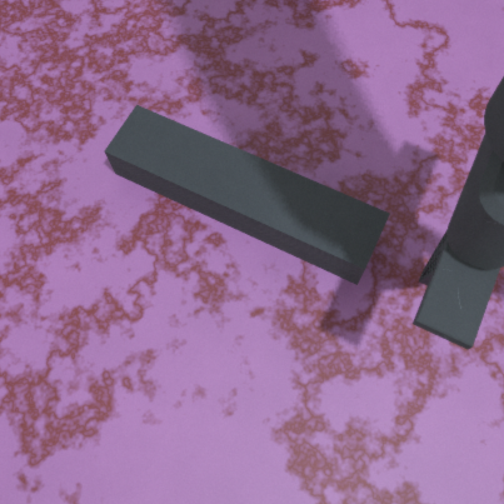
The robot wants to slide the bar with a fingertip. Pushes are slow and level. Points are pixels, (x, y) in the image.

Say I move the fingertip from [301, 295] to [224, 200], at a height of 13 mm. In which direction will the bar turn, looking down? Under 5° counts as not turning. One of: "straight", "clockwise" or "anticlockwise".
straight
